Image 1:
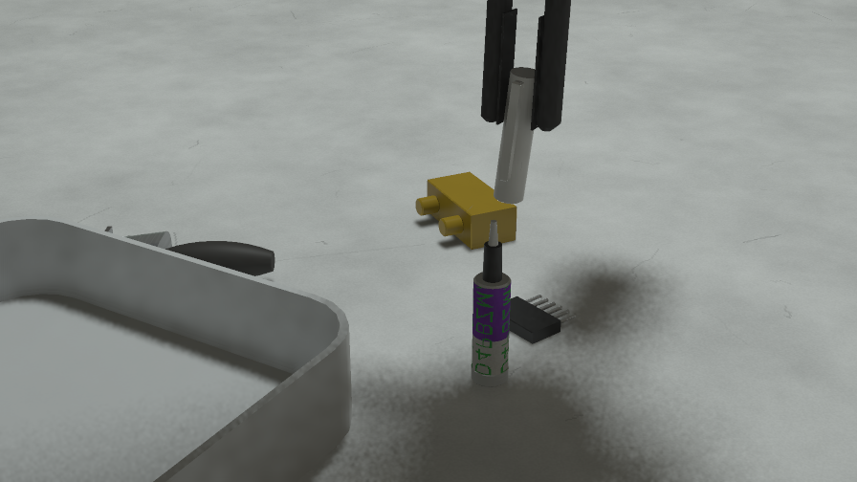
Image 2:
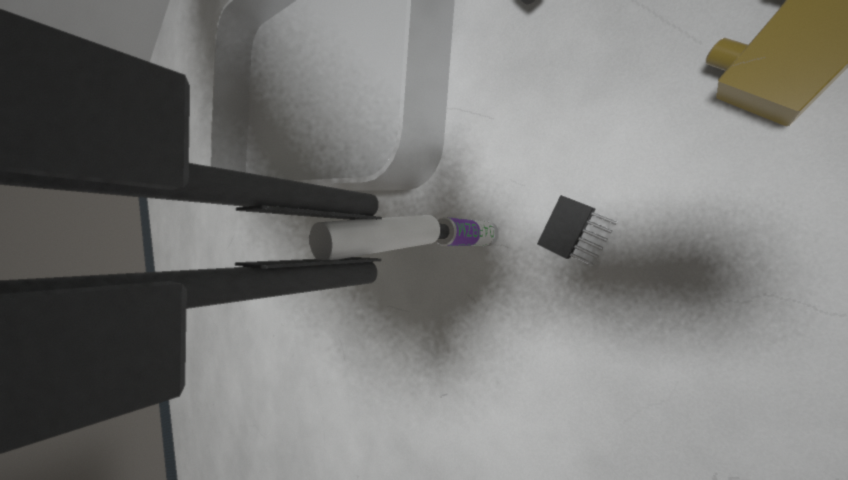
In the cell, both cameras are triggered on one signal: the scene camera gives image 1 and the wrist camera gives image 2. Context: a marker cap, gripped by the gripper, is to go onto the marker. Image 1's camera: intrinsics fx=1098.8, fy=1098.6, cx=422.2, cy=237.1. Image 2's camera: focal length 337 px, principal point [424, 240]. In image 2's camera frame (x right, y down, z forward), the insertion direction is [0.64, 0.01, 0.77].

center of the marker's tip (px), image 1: [493, 220]
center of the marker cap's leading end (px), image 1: [508, 197]
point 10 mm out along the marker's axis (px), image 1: [494, 189]
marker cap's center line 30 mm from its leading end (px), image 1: [521, 105]
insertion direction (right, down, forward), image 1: [0.00, 0.90, 0.43]
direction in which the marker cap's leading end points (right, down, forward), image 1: [-0.09, 0.87, 0.48]
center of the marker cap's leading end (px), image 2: [429, 229]
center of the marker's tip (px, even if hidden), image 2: [410, 229]
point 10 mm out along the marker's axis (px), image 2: [390, 228]
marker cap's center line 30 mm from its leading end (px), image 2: [354, 238]
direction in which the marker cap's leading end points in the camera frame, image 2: [0.64, -0.10, 0.77]
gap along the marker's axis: 3 mm
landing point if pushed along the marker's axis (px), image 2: [435, 229]
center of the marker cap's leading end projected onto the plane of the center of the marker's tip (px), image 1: [508, 207]
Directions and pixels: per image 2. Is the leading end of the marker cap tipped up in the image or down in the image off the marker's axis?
up
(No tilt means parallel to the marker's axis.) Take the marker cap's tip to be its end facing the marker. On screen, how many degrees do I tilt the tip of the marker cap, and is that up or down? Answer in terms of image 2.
6°, down
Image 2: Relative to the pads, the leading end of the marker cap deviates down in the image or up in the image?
up
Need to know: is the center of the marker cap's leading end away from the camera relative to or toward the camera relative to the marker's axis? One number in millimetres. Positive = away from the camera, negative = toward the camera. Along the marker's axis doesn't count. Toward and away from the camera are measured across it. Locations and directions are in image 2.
-11
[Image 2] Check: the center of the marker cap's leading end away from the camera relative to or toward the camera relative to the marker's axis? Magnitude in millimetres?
toward, 11 mm
